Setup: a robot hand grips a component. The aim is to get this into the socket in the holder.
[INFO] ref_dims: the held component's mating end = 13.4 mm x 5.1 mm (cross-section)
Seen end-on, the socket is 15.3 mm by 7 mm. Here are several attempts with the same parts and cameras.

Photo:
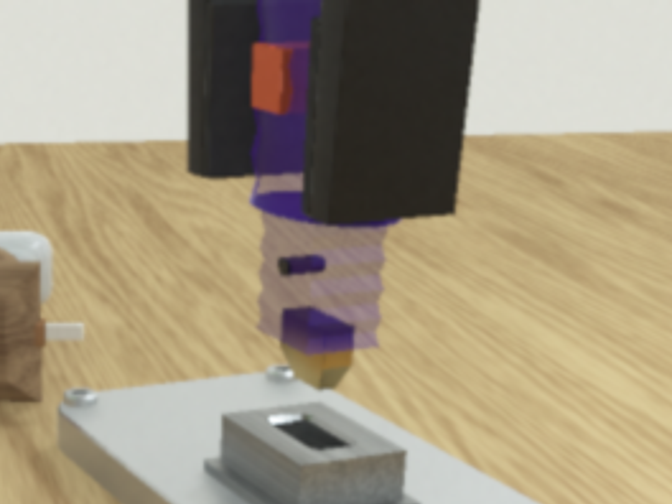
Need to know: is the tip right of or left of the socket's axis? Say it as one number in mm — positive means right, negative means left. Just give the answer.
0.0
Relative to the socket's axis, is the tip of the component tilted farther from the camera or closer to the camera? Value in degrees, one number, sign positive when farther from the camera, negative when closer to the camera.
0.0
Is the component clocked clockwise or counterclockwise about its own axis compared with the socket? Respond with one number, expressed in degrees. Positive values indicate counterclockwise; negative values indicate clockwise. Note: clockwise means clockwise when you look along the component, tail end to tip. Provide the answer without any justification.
0.0
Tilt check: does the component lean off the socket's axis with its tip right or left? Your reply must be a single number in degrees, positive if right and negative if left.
0.0
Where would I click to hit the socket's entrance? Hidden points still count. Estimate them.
(311, 431)
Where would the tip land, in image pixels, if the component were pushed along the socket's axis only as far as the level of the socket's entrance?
(311, 431)
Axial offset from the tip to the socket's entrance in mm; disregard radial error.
7.7 mm

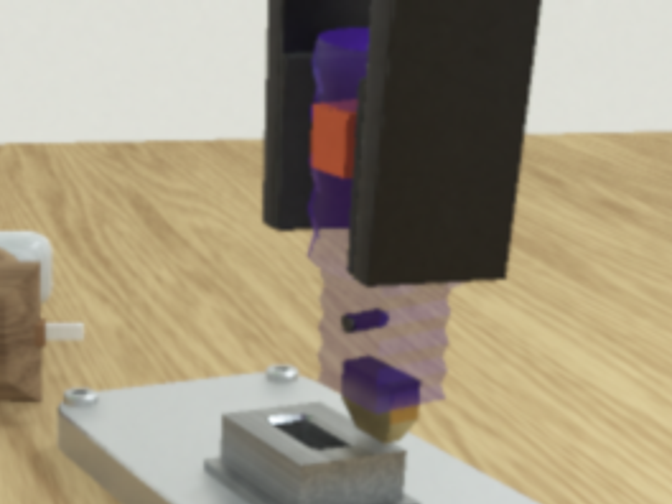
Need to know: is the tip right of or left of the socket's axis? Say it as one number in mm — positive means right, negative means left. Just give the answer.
10.0
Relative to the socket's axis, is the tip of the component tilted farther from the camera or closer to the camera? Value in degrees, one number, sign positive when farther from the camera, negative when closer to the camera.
3.3
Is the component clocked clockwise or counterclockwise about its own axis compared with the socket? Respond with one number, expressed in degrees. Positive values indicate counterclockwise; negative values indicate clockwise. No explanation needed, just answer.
2.9
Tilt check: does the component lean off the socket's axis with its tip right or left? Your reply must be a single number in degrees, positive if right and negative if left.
1.6
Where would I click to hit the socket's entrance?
(311, 431)
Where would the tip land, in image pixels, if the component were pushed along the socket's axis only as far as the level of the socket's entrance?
(377, 441)
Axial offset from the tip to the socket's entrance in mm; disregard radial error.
1.2 mm

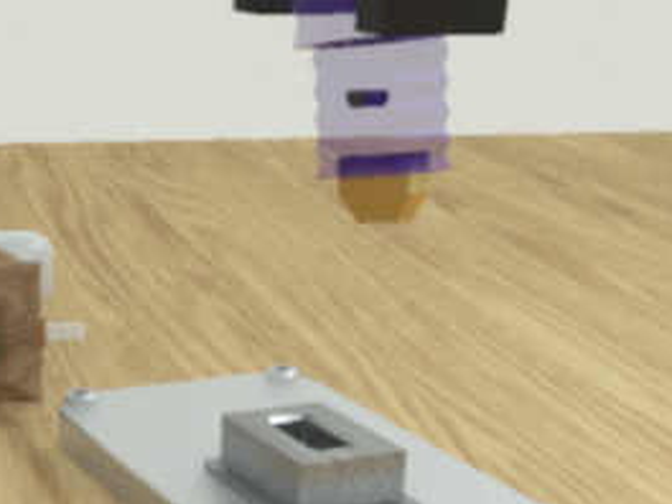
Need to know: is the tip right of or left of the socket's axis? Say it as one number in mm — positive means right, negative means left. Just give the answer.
8.9
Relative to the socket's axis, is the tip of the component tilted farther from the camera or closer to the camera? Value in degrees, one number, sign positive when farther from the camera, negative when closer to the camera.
-8.2
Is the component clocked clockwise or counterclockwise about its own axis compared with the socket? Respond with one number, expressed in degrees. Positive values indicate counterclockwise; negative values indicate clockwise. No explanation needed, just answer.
20.4
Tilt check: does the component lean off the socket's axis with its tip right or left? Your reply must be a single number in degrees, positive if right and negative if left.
5.6
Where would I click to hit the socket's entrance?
(311, 431)
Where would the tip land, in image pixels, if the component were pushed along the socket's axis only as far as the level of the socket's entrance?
(370, 412)
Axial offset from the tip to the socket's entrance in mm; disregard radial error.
29.8 mm
